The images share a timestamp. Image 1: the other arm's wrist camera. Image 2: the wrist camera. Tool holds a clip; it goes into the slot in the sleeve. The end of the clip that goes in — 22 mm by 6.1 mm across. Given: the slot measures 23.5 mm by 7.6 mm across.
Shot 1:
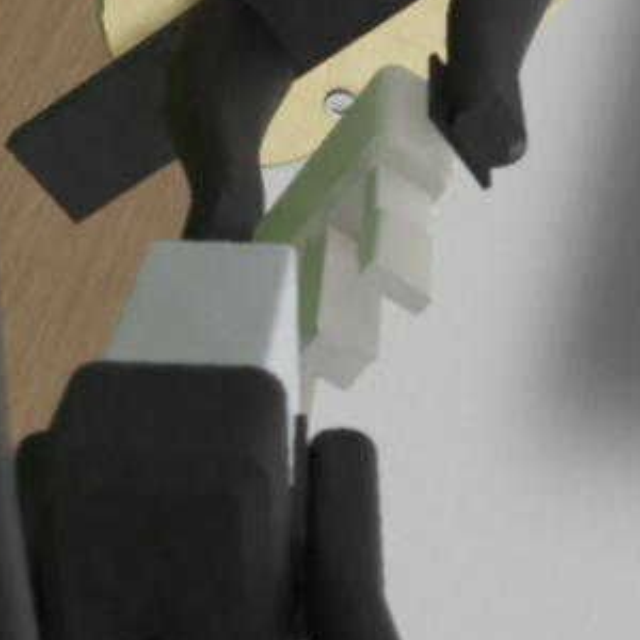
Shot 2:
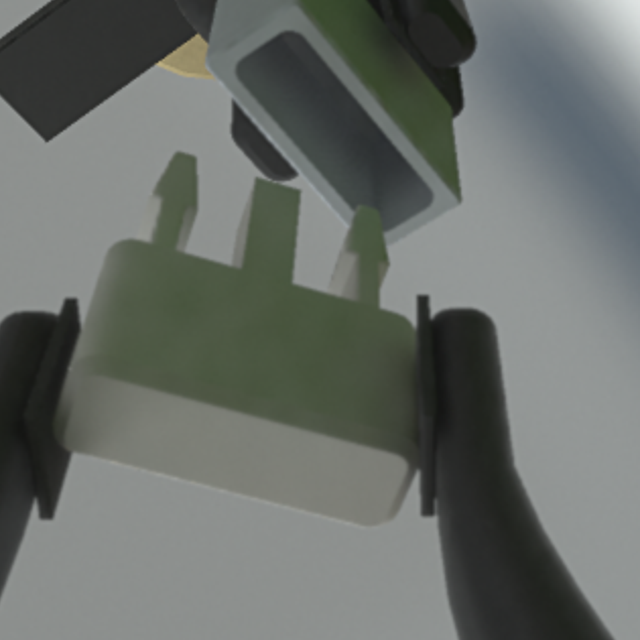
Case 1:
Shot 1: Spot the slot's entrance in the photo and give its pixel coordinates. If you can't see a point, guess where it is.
(229, 391)
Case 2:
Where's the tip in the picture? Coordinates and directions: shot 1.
(332, 362)
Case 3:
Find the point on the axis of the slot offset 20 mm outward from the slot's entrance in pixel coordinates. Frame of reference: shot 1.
(259, 272)
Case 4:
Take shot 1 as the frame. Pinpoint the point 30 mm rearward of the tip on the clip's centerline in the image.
(348, 192)
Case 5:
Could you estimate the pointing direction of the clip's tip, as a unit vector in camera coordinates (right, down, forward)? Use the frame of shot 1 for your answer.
[-0.05, 0.50, -0.86]
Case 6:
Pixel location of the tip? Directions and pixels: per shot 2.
(269, 207)
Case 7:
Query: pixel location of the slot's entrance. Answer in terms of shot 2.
(337, 136)
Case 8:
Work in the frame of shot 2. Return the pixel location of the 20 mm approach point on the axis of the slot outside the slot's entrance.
(333, 258)
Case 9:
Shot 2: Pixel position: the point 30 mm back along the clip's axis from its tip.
(242, 411)
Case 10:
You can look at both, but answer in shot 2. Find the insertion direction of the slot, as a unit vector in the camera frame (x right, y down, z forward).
[-0.01, -0.50, 0.86]
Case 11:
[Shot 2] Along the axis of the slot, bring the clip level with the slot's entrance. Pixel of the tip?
(272, 178)
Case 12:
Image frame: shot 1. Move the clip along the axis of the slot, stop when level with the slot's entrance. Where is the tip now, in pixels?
(328, 396)
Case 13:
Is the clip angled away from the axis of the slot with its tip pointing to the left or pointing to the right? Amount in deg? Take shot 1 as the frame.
right, 2 degrees
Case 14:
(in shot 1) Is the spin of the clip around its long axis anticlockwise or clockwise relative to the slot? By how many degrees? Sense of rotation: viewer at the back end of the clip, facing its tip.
anticlockwise, 35 degrees
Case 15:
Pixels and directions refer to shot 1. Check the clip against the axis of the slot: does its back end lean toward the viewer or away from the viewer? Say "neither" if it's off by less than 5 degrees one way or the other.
neither
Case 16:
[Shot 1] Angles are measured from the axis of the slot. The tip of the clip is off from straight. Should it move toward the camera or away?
toward
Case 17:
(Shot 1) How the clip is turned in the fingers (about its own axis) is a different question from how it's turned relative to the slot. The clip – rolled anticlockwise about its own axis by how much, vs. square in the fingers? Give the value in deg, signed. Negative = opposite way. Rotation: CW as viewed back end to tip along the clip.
-19
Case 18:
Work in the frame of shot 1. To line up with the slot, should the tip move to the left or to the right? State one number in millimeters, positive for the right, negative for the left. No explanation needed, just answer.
-7.8
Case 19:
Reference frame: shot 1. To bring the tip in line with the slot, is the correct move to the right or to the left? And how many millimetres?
left, 7.8 mm
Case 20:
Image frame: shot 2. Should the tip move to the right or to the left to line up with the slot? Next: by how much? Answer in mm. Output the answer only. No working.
right, 5.9 mm
